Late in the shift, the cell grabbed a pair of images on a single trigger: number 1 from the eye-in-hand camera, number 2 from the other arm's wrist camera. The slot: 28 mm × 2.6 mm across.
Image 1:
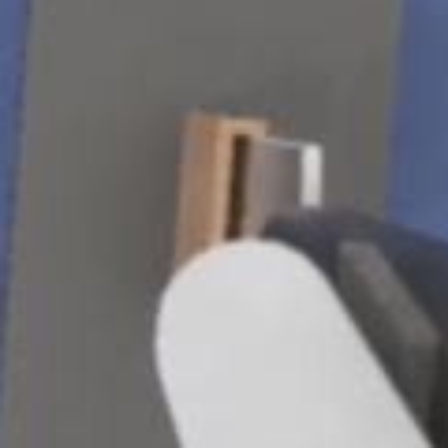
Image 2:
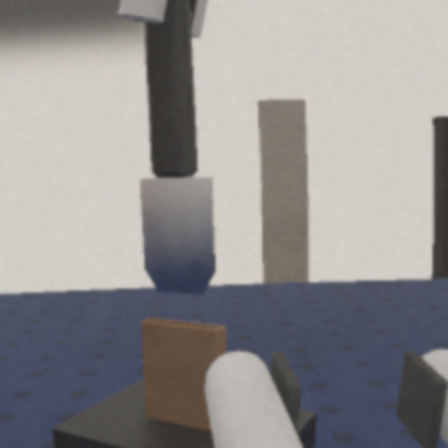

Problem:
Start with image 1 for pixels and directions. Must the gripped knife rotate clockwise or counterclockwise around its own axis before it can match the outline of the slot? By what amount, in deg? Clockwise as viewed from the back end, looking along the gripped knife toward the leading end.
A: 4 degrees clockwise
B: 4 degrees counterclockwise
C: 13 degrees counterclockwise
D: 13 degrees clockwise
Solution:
A
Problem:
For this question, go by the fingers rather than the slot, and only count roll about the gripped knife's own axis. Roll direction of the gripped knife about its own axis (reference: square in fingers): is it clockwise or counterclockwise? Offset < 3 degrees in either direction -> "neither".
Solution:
neither
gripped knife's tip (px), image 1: (249, 243)
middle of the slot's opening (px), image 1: (233, 238)
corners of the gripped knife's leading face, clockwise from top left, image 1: (246, 174), (252, 174), (251, 311), (245, 311)
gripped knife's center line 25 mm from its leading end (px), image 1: (284, 263)
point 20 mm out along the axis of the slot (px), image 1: (258, 252)
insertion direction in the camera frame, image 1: [0.03, -0.04, 1.00]
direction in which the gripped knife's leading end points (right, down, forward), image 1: [0.03, -0.04, 1.00]
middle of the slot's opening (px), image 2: (182, 323)
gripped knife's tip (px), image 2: (180, 293)
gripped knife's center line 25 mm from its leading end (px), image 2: (177, 222)
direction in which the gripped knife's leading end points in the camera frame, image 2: [0.05, 0.97, 0.25]
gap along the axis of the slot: 10.9 mm
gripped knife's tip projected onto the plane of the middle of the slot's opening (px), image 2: (181, 323)
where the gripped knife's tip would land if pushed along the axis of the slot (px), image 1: (236, 235)
